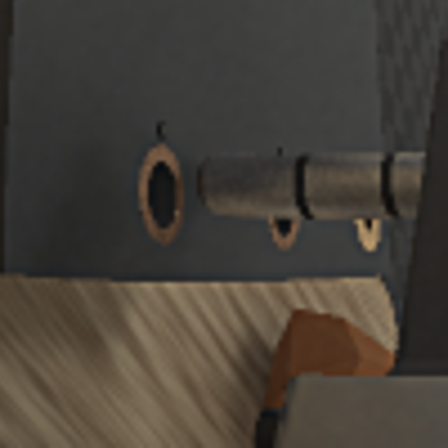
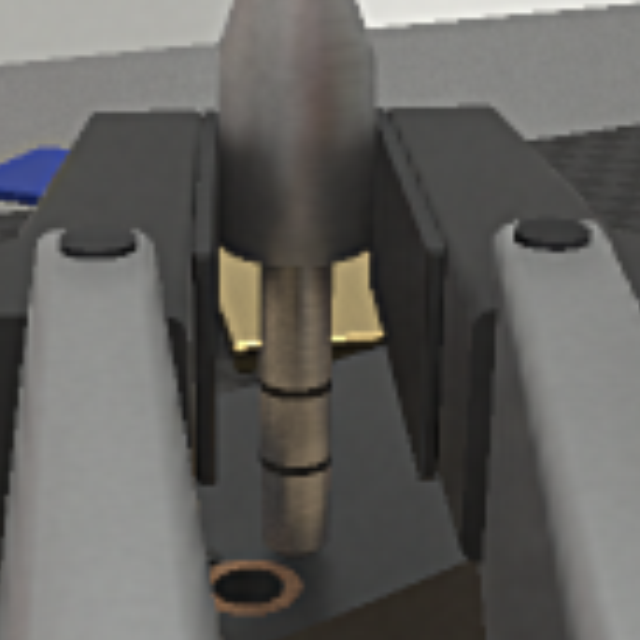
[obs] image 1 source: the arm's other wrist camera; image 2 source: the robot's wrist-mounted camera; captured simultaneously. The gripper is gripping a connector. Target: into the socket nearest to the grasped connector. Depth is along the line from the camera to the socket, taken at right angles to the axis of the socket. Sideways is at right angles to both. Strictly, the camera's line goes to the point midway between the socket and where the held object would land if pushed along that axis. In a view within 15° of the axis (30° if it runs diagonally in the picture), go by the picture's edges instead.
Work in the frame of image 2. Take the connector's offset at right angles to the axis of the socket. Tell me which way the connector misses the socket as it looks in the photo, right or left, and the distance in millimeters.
Right, 4.2 millimeters
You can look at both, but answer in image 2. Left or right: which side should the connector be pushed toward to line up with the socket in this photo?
left
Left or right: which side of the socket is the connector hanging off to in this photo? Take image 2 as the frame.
right
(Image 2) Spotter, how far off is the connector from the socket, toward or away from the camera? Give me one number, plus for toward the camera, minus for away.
-4.9 mm
